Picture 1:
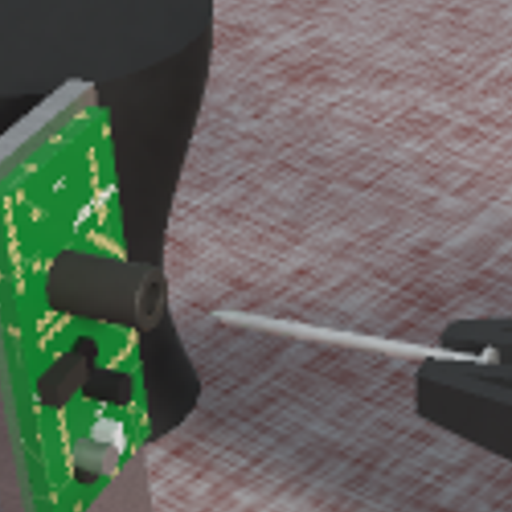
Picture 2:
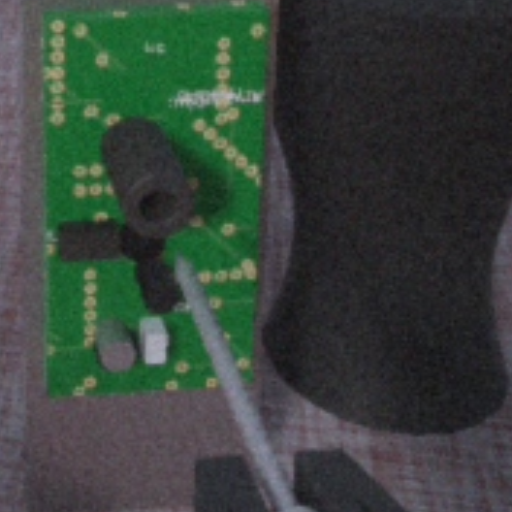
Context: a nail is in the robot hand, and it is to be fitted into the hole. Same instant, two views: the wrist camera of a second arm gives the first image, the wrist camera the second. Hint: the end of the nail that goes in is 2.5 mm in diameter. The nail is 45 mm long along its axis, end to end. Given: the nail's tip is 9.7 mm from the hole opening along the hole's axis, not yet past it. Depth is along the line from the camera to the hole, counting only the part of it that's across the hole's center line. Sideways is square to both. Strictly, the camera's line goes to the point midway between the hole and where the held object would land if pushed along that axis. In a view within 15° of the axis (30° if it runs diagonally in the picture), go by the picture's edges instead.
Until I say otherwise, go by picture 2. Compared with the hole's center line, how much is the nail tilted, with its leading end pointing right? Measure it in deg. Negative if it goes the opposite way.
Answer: 0
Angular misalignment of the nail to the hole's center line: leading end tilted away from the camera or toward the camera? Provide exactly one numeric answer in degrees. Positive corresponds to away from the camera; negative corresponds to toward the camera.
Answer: 0
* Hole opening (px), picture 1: [153, 299]
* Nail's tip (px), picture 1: [210, 313]
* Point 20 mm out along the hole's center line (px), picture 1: [271, 322]
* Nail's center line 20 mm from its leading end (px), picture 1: [331, 337]
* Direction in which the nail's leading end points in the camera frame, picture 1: [-0.95, -0.10, 0.29]
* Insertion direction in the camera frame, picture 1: [-0.95, -0.10, 0.29]
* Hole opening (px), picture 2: [159, 207]
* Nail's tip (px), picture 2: [177, 253]
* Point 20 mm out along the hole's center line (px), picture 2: [198, 300]
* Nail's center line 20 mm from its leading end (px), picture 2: [222, 358]
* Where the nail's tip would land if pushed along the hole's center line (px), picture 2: [159, 211]
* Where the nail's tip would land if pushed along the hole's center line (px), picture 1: [154, 302]
